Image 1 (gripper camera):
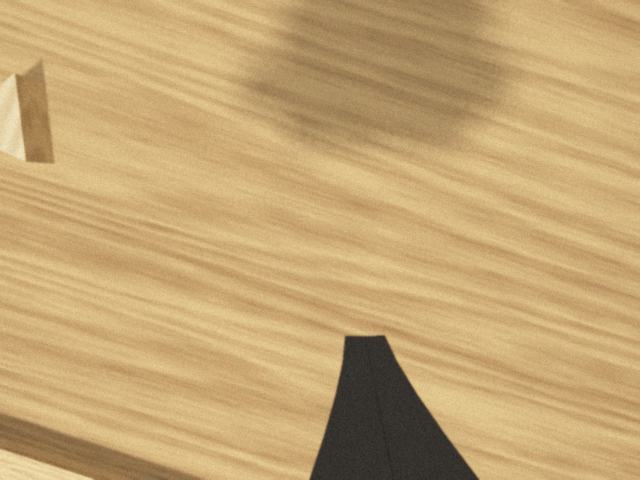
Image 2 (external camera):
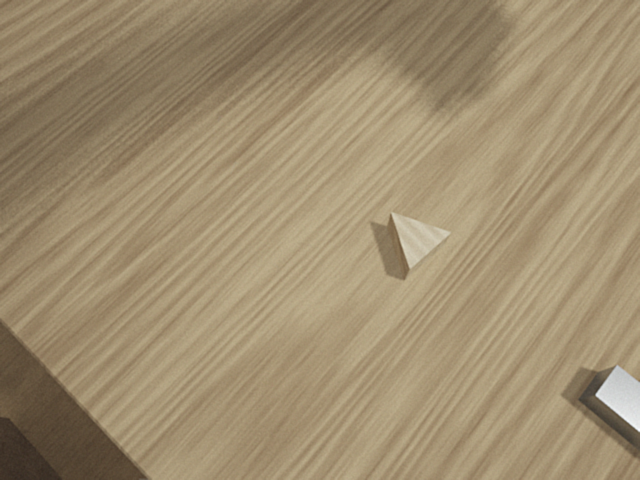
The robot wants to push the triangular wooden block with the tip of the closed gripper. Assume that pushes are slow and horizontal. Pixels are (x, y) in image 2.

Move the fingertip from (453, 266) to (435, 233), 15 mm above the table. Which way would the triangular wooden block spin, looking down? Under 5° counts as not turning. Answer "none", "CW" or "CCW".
CCW
